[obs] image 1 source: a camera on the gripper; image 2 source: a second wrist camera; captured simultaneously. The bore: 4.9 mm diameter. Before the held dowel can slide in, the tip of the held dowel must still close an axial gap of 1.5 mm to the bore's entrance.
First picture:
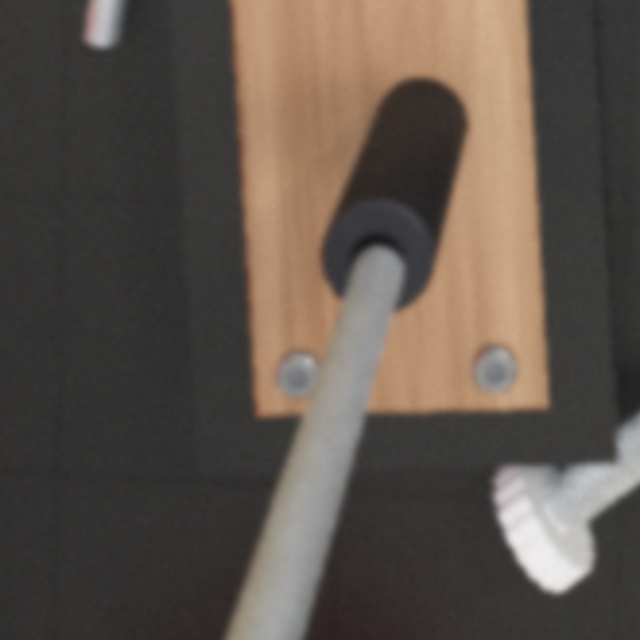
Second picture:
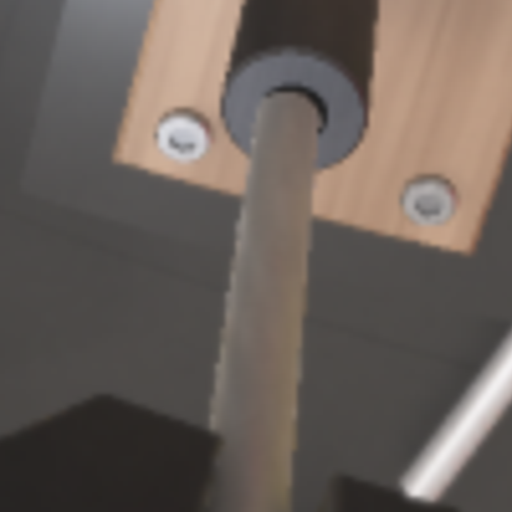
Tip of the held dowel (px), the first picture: (379, 271)
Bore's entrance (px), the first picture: (376, 259)
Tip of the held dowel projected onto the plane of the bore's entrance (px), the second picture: (289, 108)
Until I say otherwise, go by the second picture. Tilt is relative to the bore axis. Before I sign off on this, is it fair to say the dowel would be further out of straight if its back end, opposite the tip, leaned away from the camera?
No
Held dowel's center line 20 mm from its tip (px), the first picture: (333, 419)
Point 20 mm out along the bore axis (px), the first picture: (333, 390)
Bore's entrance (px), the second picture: (293, 113)
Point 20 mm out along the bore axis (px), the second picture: (270, 266)
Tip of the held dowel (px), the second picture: (287, 118)
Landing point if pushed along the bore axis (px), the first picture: (381, 262)
